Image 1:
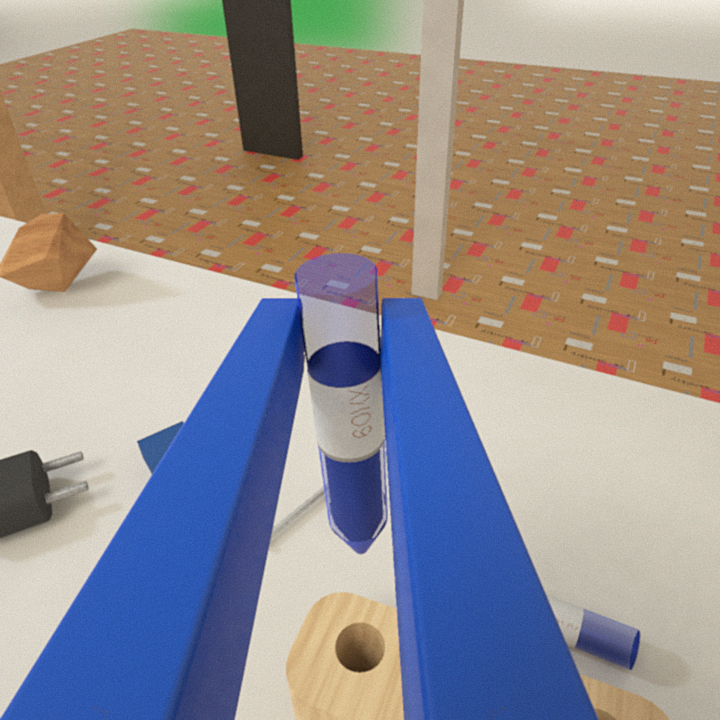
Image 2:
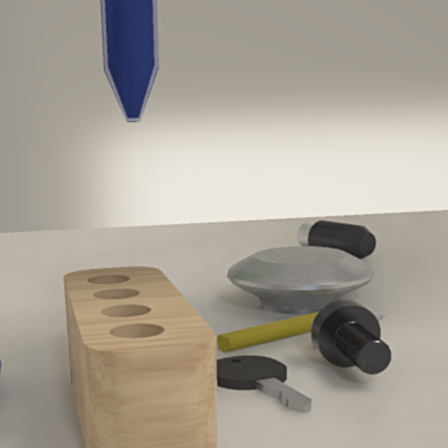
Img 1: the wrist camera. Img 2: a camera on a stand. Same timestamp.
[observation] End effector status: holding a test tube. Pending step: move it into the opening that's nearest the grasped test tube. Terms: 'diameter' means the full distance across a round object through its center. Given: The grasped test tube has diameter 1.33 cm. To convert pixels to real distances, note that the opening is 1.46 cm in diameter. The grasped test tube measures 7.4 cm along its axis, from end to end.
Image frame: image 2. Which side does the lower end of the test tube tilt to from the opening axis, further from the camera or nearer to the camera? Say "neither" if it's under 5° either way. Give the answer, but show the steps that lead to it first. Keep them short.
If it were straight, the test tube would be seen about 88° from end-on
It's seen about 86° from end-on
Its top leans 88 - 86 = 2° nearer to the camera, so its lower end points further from the camera
Final answer: neither

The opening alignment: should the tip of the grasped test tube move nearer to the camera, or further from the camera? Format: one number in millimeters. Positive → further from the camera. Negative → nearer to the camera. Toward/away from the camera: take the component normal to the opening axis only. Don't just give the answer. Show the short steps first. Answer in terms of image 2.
Image 2: lower end at [133, 121], opening at [136, 330]
Image 1: lower end at [361, 548], opening at [360, 646]
Let g be the gap along the axis, d the offset away from image 2's camera, and s the offset to the right in image 2
s ≈ 1.3 mm
In image 2 it looks 51.2 mm out along the axis: 0.96 g + 0.27 d = 51.2
In image 1 it looks 1.1 mm across the axis (right is positive): 0.85 d - 0.52 s = 1.1
Solving: g = 52.7 mm, d = 2.1 mm
Final answer: -2.1

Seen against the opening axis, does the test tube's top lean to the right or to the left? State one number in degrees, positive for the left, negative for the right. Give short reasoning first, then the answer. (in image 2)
Lower end at [133, 121]
20 mm back along its center line: [129, 33]
If it were straight, that would be at [129, 33]
The difference has a component of 0.2 px to the right
At about 4.22 px/mm, that's 0.2 / 4.22 = 0.0 mm
Its top leans asin(0.0 / 20) = 0° that way
Final answer: 0

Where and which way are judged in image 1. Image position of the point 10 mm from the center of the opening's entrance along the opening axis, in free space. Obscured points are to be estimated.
[359, 629]

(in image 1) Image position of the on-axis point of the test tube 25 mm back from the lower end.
[354, 476]

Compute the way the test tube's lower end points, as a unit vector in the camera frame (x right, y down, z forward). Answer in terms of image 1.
[0.05, 0.79, 0.61]

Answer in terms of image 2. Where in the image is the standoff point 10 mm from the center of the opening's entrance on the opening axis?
[135, 293]

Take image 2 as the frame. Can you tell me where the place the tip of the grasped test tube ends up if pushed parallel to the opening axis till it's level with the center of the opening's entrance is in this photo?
[141, 328]

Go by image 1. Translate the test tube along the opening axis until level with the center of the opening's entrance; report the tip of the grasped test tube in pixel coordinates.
[364, 654]
